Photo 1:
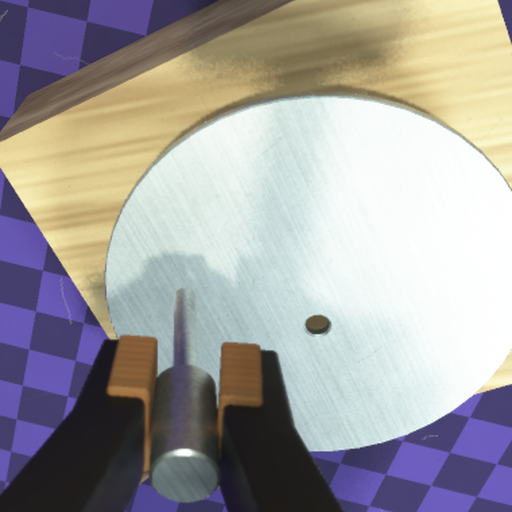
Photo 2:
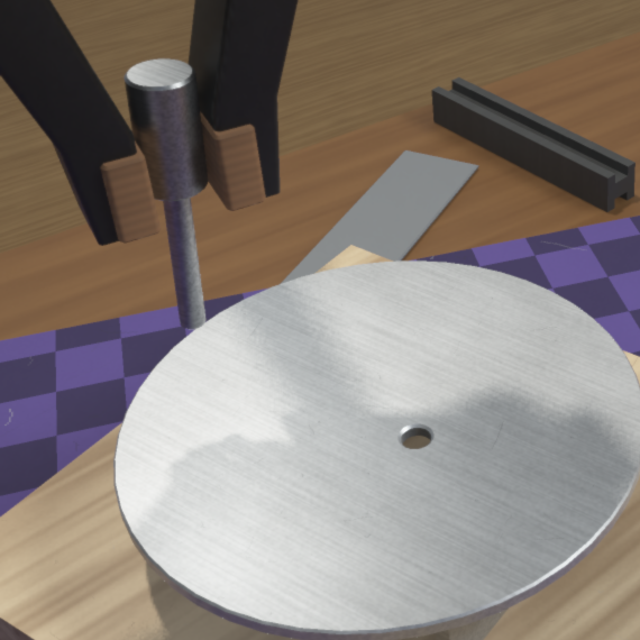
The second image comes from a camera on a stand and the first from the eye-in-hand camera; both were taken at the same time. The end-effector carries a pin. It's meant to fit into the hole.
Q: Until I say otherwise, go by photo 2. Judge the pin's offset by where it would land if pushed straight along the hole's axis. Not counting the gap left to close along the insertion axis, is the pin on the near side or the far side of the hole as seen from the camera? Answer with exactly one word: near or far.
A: far
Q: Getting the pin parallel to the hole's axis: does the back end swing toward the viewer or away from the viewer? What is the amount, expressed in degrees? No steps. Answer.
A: toward, 1°
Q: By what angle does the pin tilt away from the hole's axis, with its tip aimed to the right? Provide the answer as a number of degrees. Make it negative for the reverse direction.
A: -4
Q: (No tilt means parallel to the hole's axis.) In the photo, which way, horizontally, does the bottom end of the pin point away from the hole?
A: Left
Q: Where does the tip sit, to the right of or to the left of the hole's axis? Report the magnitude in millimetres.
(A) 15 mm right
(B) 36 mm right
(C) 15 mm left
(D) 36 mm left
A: D
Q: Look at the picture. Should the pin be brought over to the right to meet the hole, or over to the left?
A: right
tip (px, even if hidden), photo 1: (185, 295)
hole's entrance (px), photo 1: (317, 326)
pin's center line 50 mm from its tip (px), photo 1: (184, 479)
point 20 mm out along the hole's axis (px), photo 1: (325, 378)
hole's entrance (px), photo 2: (415, 436)
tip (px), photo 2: (193, 323)
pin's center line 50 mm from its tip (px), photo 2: (159, 72)
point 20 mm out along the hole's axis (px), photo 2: (408, 355)
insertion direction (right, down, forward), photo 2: [0.00, 0.82, 0.57]
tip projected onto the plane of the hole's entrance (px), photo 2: (215, 424)
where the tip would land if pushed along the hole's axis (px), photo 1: (192, 237)
